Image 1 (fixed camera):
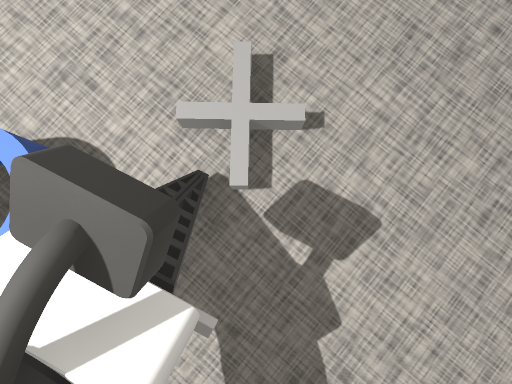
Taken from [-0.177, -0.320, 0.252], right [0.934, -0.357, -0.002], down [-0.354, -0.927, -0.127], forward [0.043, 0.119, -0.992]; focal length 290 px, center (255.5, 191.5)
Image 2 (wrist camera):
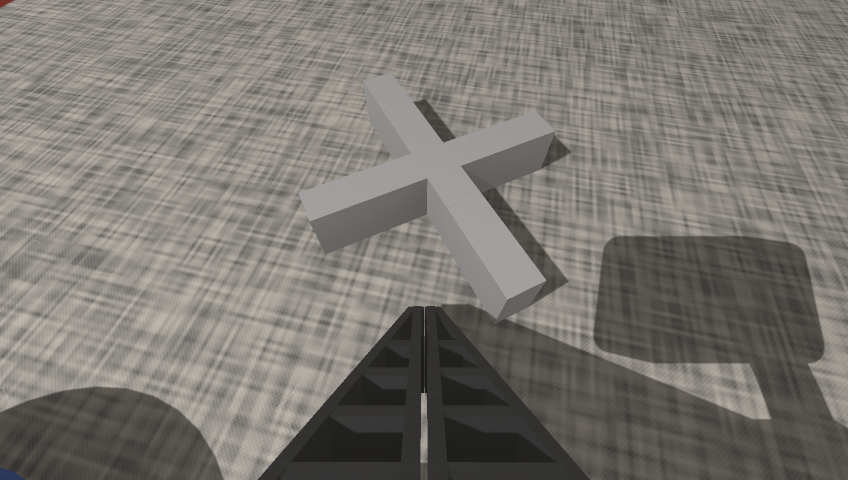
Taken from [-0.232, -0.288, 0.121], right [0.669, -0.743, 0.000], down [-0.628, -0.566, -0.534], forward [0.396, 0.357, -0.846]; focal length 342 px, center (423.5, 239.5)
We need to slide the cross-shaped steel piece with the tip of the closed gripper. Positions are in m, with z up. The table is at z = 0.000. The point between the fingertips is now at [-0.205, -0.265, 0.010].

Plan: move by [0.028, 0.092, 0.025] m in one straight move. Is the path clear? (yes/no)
no
